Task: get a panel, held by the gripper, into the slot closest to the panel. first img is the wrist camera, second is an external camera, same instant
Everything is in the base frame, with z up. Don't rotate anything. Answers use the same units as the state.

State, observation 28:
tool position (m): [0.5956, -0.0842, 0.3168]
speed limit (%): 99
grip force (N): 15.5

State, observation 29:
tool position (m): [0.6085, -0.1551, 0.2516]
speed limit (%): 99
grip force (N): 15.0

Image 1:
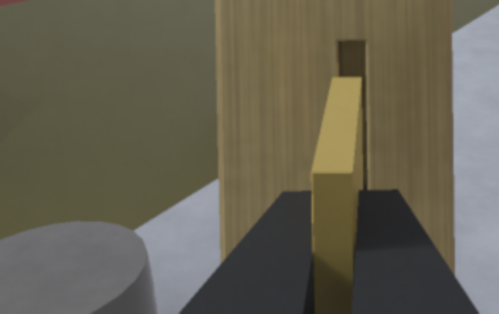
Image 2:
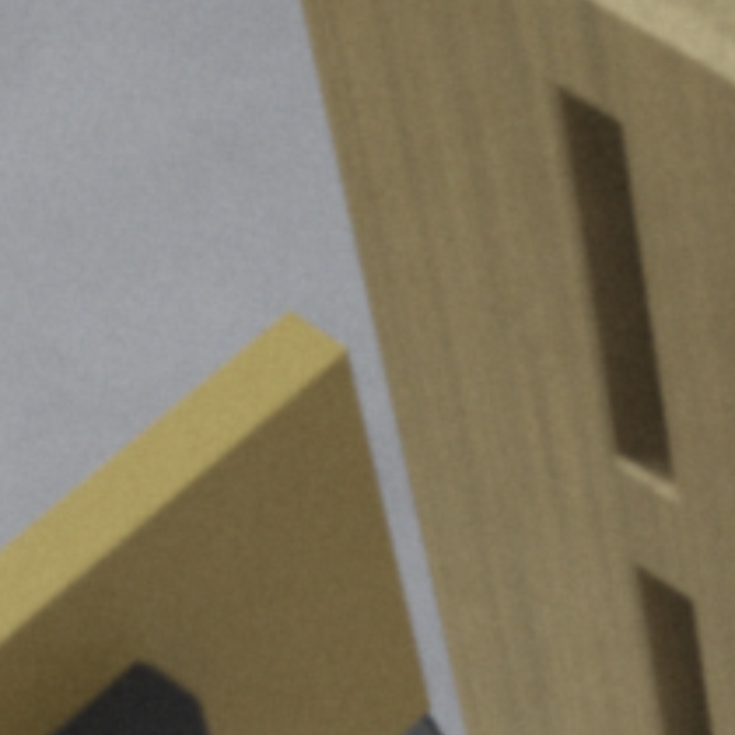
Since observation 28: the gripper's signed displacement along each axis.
[0.0129, -0.0709, -0.0652]
